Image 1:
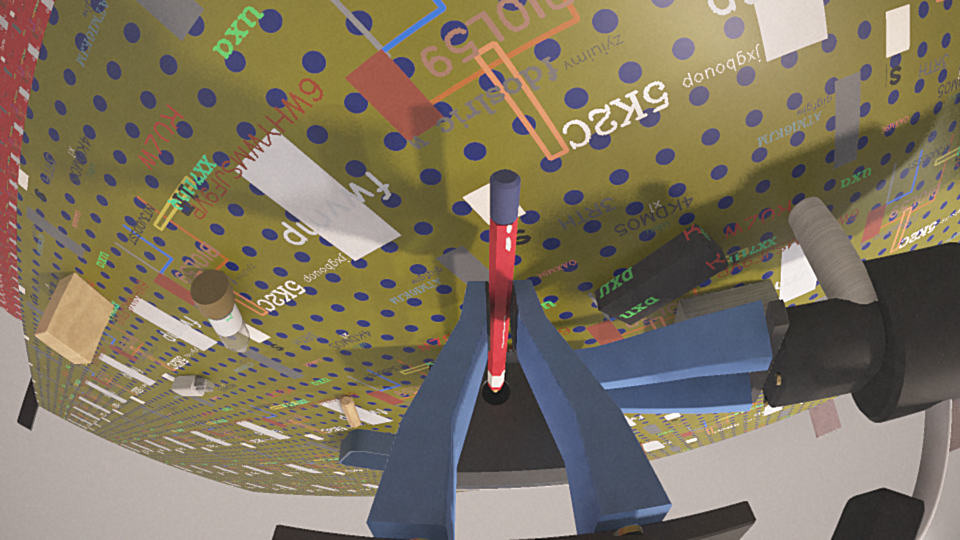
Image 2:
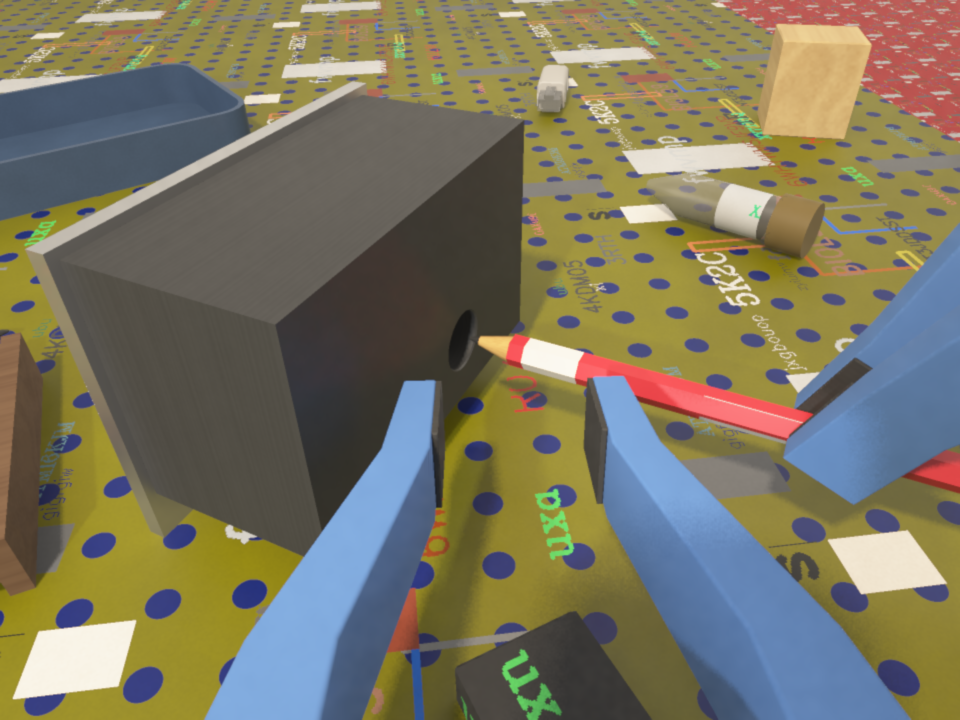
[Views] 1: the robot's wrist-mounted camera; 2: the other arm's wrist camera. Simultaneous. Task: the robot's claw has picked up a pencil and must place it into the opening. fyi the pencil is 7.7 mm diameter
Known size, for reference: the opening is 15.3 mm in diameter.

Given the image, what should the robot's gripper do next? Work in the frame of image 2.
It's lined up and straight, so slide it straight in.
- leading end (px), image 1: (495, 391)
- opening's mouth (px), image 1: (495, 391)
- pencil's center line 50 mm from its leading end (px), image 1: (497, 349)
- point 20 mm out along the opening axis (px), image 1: (496, 376)
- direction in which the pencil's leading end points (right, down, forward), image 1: [0.01, 0.62, 0.79]
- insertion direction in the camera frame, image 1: [0.02, 0.62, 0.79]
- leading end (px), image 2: (470, 337)
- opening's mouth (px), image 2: (463, 340)
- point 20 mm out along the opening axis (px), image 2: (538, 361)
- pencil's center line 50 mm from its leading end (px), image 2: (670, 393)
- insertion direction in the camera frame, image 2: [-0.90, -0.26, 0.35]
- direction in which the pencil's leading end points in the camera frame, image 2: [-0.90, -0.26, 0.35]
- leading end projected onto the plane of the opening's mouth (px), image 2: (464, 336)
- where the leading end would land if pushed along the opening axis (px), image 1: (494, 393)
